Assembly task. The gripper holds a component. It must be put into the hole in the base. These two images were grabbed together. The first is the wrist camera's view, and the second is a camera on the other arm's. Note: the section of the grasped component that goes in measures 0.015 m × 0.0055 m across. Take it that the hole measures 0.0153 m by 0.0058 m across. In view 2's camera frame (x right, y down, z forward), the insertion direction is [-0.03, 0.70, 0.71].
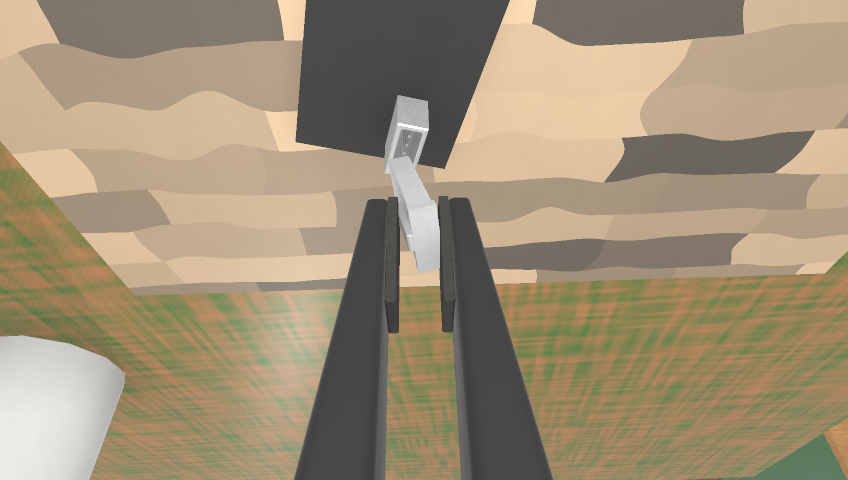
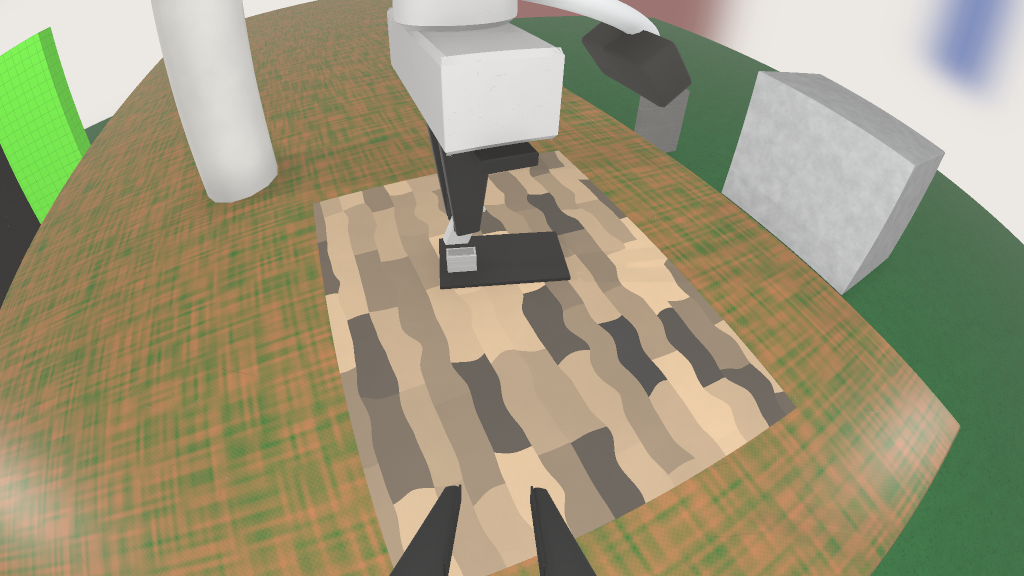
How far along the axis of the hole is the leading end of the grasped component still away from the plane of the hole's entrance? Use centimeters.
0.86 cm

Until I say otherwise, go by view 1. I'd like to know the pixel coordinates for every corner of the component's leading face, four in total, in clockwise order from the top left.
[387, 159], [408, 154], [416, 205], [397, 209]

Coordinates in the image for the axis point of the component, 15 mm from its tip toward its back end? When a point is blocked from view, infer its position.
[414, 210]

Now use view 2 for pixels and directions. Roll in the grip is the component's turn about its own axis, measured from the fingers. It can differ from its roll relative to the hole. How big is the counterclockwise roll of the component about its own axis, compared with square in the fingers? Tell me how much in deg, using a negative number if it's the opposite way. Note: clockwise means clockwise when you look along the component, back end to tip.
7

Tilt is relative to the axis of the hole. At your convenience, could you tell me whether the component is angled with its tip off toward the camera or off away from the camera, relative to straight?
Away

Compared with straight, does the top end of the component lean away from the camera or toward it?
toward

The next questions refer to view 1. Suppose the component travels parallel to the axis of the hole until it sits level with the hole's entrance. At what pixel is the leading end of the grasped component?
[402, 161]

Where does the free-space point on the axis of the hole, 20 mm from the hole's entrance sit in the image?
[405, 207]

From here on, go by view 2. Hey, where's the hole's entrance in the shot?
[461, 251]

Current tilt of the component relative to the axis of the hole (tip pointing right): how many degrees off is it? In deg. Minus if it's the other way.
-20

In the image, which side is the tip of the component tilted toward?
Left

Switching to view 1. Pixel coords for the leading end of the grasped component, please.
[402, 183]

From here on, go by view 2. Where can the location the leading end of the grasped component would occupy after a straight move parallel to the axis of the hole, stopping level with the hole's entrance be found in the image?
[456, 252]

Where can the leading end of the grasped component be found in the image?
[455, 240]

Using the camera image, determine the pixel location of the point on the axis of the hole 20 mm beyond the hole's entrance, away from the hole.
[459, 225]

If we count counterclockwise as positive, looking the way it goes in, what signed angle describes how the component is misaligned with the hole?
20°

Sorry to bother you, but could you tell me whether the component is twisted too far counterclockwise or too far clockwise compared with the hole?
Counterclockwise

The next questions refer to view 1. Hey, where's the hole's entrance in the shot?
[405, 153]

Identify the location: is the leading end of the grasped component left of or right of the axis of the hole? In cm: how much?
0.07 cm left

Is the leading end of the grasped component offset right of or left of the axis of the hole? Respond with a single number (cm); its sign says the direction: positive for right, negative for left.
-0.07

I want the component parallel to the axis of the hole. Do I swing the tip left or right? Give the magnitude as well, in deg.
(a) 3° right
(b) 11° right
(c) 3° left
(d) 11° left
b

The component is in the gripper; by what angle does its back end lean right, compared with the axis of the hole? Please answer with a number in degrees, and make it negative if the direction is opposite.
11
